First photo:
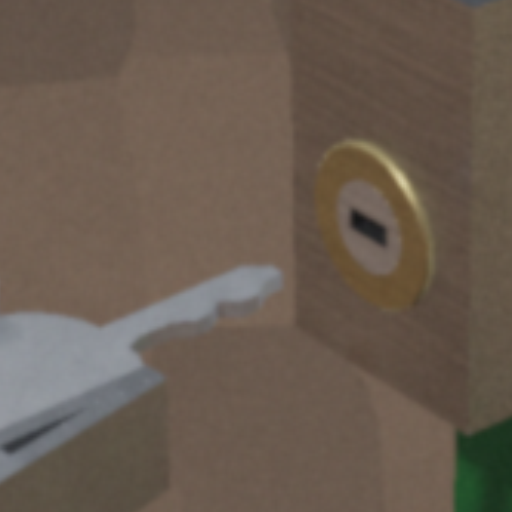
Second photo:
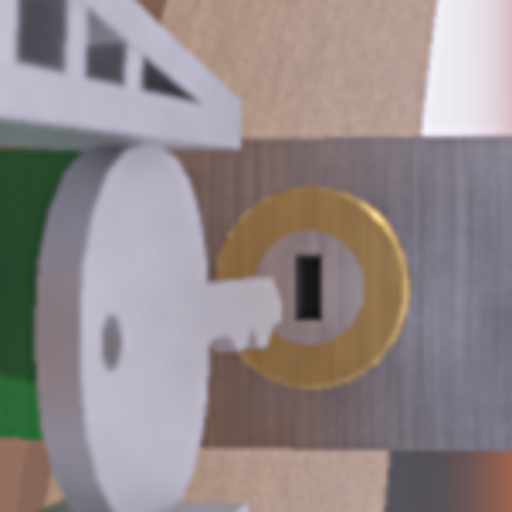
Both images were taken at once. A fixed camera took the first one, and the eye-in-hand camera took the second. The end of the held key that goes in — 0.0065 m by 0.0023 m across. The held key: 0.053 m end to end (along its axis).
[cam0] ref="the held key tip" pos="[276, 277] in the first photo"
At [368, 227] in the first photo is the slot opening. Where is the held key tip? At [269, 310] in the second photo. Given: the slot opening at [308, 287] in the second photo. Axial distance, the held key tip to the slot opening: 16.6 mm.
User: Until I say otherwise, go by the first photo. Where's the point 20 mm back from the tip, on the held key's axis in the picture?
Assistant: [149, 332]
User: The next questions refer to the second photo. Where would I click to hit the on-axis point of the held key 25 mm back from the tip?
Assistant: [191, 324]
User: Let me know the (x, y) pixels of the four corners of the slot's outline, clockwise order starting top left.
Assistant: [295, 254], [322, 254], [322, 320], [295, 320]
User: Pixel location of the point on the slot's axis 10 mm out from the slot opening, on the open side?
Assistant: [286, 287]
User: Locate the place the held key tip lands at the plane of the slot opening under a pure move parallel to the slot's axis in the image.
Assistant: [308, 309]
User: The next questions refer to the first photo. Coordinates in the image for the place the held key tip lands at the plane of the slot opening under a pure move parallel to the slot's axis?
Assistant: [380, 235]
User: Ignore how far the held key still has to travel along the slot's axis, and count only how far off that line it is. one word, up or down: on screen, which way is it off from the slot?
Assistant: down
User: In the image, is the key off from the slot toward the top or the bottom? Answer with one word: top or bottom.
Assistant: bottom
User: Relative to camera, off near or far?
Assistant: Near
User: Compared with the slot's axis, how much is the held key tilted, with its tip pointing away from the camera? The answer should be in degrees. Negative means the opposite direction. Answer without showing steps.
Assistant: 2
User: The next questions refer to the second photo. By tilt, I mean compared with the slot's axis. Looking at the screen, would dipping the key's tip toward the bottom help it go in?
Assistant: Yes
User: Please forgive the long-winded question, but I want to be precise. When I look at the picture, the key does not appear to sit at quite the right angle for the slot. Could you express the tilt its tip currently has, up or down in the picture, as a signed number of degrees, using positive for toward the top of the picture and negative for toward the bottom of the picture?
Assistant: +2°
